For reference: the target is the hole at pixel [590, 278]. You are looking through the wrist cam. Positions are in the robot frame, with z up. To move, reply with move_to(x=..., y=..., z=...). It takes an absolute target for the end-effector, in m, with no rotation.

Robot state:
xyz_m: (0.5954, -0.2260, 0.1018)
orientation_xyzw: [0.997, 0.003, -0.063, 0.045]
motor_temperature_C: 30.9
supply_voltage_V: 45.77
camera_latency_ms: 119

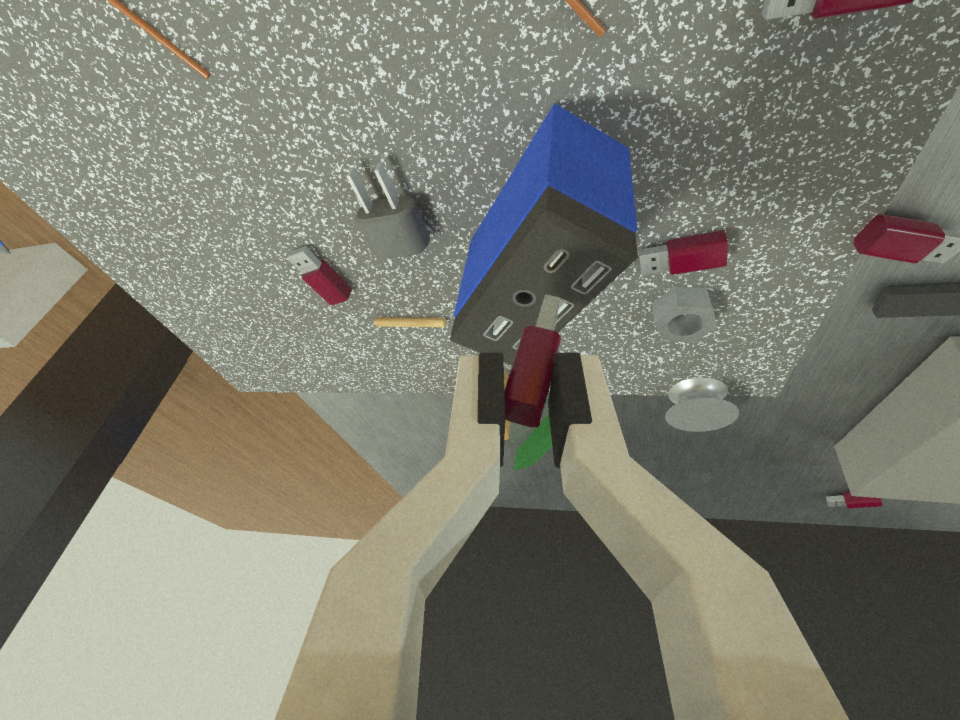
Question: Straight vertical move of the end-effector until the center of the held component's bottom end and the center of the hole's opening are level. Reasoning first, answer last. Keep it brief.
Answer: Now at (0.5954, -0.2260, 0.1018)
Move by (0.0000, 0.0000, -0.0151)
x: 0.5954 + 0.0000 = 0.5954
y: -0.2260 + 0.0000 = -0.2260
z: 0.1018 - 0.0151 = 0.0867
Answer: move_to(x=0.5954, y=-0.2260, z=0.0867)
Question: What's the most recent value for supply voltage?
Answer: 45.77 V
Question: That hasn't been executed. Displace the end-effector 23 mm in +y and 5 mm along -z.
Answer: move_to(x=0.5954, y=-0.2030, z=0.0968)
